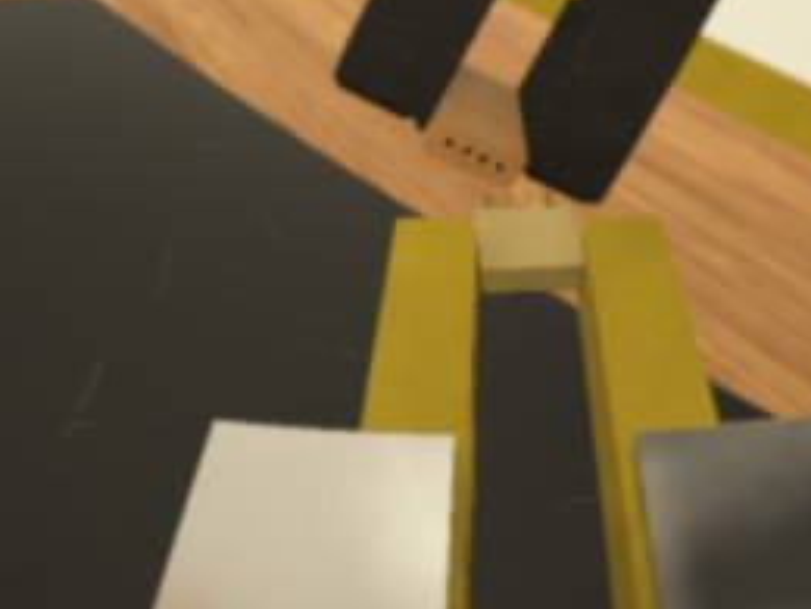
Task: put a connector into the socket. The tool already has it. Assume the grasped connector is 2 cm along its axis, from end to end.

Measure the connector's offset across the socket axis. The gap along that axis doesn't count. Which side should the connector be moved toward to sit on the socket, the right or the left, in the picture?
left

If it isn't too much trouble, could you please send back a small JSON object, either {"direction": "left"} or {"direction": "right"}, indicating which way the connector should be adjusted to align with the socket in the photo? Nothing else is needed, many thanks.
{"direction": "left"}

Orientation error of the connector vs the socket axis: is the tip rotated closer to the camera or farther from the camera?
Farther

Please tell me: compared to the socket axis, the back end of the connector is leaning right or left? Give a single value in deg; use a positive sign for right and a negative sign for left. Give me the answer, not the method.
2

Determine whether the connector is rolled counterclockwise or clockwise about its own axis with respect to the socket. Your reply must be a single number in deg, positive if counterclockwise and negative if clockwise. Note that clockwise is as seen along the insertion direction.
29

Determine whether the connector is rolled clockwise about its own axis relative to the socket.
No

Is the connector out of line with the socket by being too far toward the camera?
No

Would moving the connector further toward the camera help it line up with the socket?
Yes

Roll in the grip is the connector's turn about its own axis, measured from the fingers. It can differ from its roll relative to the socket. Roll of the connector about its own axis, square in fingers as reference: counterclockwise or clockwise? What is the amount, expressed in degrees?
0°

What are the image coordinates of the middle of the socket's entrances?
(475, 156)

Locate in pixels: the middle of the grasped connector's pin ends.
(517, 193)

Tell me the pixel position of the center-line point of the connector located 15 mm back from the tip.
(528, 256)

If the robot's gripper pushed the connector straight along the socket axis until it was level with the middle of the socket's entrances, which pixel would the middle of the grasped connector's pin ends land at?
(515, 174)

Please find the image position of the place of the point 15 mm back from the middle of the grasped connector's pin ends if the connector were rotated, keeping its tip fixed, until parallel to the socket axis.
(524, 262)
